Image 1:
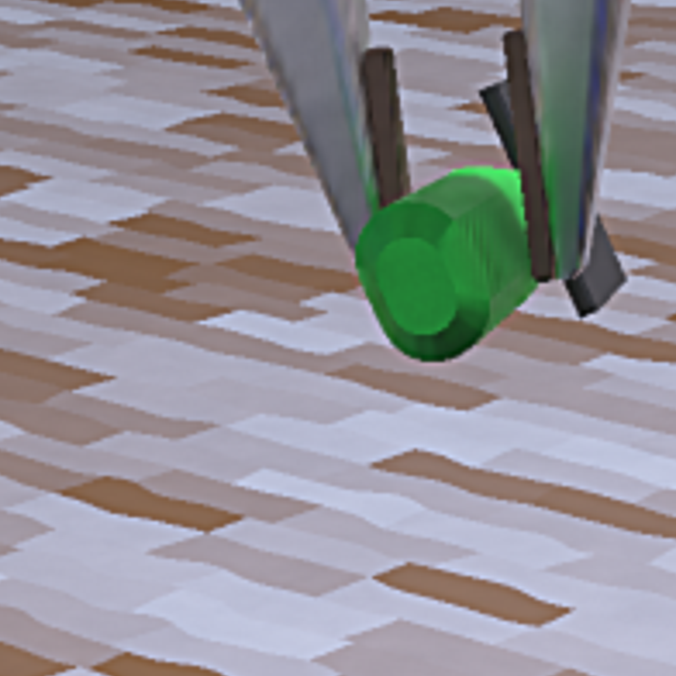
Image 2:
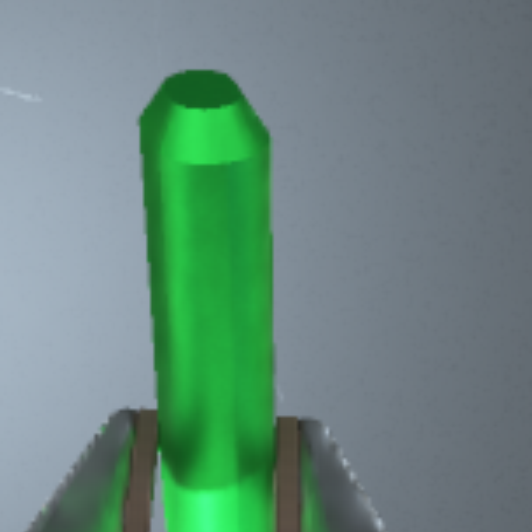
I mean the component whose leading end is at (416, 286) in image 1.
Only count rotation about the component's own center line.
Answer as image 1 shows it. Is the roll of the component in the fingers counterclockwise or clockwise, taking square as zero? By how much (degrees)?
Counterclockwise, 17.2°
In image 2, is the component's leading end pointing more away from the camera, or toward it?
Toward
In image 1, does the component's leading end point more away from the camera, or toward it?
Toward
